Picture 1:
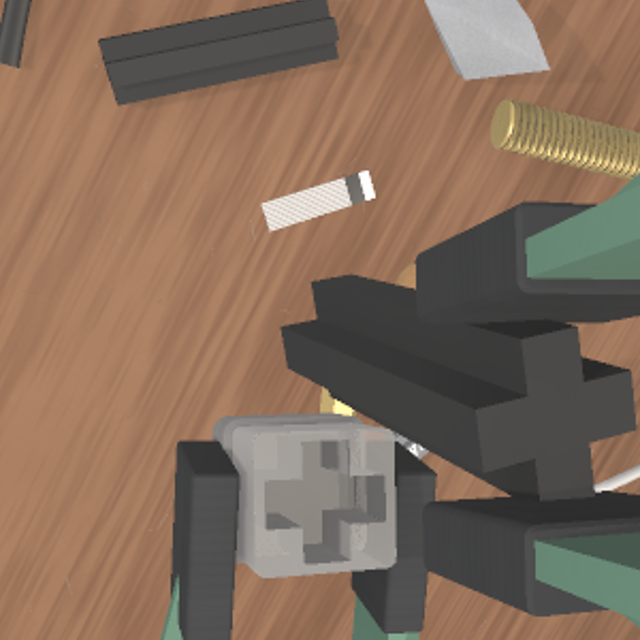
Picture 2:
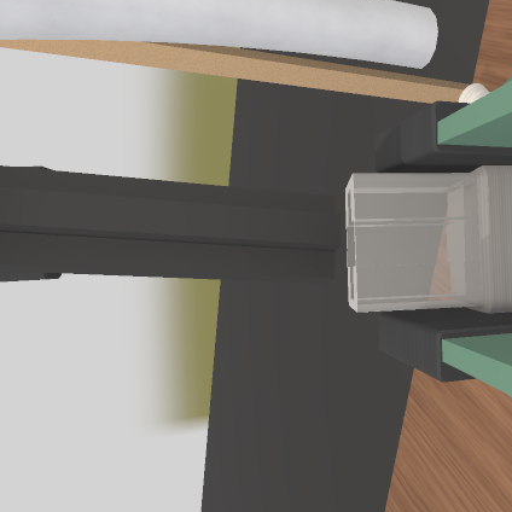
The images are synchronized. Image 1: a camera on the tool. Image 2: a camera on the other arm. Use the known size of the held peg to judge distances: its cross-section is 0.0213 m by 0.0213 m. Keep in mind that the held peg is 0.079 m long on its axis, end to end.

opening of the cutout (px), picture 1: x=326, y=501
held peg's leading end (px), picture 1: x=340, y=335
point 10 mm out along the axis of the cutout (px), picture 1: x=340, y=508
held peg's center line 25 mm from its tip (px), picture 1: x=391, y=355
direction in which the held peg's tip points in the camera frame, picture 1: [-0.45, -0.18, 0.87]
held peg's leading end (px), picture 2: x=332, y=240
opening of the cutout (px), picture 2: x=350, y=245
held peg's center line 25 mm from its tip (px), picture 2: x=229, y=233
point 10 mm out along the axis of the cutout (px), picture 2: x=301, y=246
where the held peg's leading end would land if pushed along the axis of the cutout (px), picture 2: x=342, y=240
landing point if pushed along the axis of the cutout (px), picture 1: x=336, y=336

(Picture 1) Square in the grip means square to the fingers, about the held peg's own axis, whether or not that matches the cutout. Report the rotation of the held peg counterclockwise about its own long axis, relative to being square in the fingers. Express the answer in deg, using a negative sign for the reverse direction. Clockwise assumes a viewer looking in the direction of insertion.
11.8

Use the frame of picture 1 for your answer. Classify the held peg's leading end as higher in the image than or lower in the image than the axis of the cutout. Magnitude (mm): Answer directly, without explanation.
30.5 mm higher

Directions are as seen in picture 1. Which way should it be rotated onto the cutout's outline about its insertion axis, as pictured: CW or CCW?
CW

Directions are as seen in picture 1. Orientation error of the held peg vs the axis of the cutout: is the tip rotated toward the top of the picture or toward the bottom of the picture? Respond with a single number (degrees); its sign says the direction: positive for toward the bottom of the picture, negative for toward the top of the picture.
-9.1

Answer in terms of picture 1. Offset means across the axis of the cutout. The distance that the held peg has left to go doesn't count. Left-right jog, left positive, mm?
2.1 mm

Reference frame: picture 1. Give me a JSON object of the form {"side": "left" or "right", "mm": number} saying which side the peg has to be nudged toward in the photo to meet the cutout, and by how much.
{"side": "left", "mm": 2.1}

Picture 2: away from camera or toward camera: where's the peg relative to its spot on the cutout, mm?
away from camera, 30.6 mm

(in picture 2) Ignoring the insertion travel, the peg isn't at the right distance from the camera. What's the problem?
It's too far from the camera.
